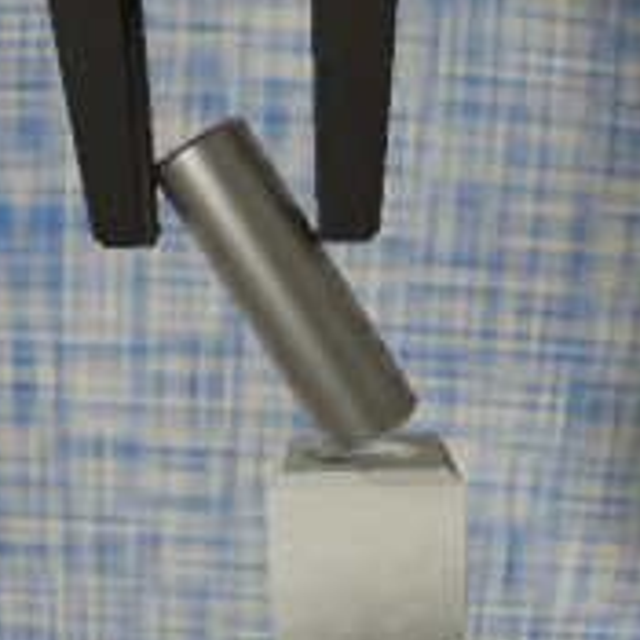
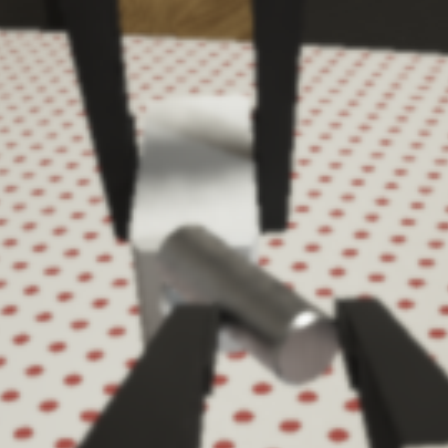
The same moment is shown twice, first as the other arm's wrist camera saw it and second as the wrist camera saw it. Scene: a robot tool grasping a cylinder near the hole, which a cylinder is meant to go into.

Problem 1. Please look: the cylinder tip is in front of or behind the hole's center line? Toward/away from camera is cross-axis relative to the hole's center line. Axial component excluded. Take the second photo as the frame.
In front

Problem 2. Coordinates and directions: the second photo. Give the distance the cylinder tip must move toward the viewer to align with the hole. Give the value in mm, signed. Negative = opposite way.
-12.0

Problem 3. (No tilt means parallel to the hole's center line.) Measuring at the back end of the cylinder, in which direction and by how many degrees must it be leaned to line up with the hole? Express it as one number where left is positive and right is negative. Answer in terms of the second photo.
+29°

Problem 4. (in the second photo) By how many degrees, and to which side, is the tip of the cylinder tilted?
29° to the left

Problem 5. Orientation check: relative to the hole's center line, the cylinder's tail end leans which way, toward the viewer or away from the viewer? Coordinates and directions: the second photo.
Toward

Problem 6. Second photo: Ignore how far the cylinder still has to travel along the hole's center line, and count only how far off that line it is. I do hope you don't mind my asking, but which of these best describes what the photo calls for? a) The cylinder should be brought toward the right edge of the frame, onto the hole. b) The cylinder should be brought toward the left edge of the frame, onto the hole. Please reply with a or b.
a
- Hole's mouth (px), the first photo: (361, 452)
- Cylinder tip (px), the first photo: (376, 429)
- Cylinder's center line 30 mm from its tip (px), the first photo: (221, 184)
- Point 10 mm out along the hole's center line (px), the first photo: (359, 366)
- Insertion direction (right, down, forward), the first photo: [0.04, 0.96, 0.26]
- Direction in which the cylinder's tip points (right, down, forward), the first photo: [0.53, 0.80, 0.29]
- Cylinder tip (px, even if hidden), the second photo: (185, 254)
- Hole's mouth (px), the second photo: (199, 299)
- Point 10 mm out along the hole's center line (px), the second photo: (198, 335)
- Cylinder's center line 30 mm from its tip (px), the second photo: (288, 335)
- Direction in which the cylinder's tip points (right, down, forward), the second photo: [-0.47, -0.29, 0.83]
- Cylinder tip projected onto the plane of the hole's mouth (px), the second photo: (185, 238)
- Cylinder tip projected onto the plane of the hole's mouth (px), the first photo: (377, 474)

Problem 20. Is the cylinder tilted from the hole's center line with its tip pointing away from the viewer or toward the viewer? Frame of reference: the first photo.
Away

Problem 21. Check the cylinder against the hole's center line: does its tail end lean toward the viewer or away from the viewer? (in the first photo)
Toward

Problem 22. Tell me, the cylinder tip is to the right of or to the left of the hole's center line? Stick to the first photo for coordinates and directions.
Right
